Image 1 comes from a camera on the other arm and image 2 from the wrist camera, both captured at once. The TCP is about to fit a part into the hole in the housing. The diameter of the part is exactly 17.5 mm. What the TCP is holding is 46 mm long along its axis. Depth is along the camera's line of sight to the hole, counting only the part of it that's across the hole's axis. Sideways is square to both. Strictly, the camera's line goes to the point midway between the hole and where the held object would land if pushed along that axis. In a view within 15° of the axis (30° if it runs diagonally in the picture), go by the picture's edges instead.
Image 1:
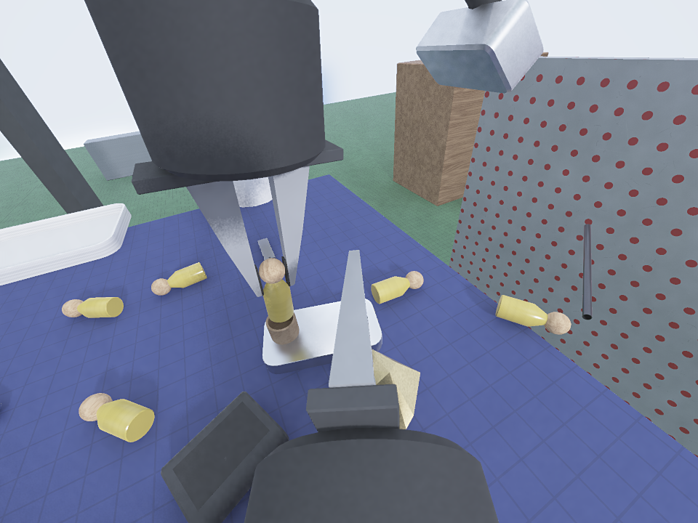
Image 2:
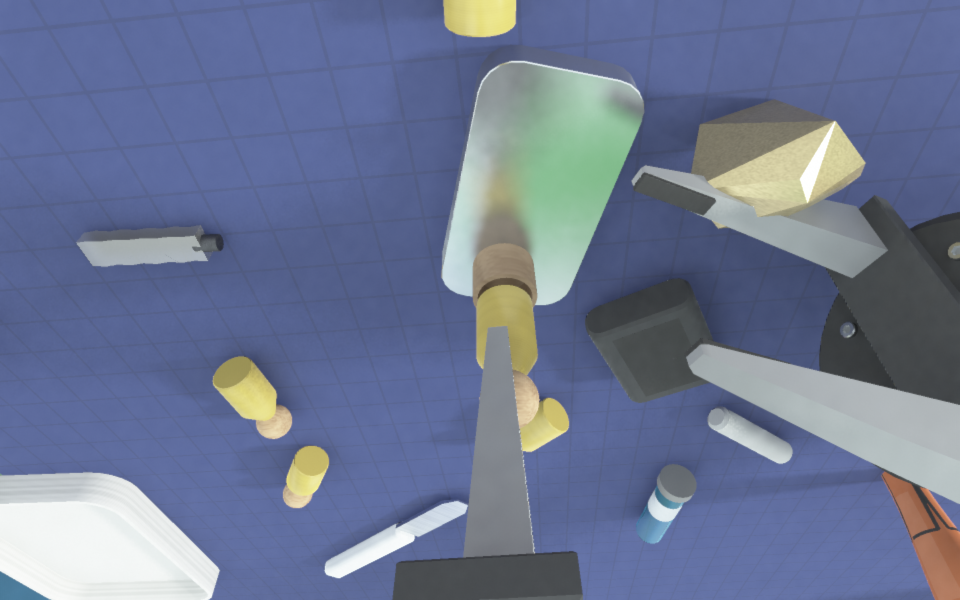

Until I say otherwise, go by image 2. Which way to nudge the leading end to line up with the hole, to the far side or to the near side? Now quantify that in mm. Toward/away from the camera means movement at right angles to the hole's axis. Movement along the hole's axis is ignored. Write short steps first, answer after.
Image 2: leading end at [504, 305], hole at [505, 297]
Image 1: leading end at [281, 313], hole at [280, 319]
Let g be the gap along the axis, d the offset away from image 2's camera, and s the offset to the right in image 2
s ≈ -0.3 mm
In image 2 it looks 2.4 mm out along the axis: 0.7 g + 0.71 d = 2.4
In image 1 it looks 1.7 mm across the axis (right is positive): -1.0 d + 0.02 s = 1.7
Solving: g = 5.2 mm, d = -1.7 mm
Final answer: Far side, 1.7 mm
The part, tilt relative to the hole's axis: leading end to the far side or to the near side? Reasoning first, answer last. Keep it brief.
If it were straight, the part would be seen about 45° from end-on
It's seen about 41° from end-on
Its back end leans 45 - 41 = 4° to the near side, so its leading end points to the far side
Final answer: Far side
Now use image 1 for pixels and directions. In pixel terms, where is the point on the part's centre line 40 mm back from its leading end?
[271, 268]
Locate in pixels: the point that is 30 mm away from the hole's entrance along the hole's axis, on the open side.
[269, 289]
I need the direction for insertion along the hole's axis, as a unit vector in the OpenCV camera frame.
[0.07, 0.77, 0.63]
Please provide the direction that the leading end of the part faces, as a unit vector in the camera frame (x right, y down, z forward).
[0.00, 0.80, 0.60]
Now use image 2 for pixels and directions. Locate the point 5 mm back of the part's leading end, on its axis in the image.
[505, 316]
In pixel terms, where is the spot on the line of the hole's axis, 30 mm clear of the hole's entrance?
[509, 371]
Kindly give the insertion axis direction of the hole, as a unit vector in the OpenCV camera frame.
[-0.01, -0.70, 0.71]
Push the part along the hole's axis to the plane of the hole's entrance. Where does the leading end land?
[503, 294]
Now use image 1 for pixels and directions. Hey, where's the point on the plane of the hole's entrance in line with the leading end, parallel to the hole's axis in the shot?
[282, 318]
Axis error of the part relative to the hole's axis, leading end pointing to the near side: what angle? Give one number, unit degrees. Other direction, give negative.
0
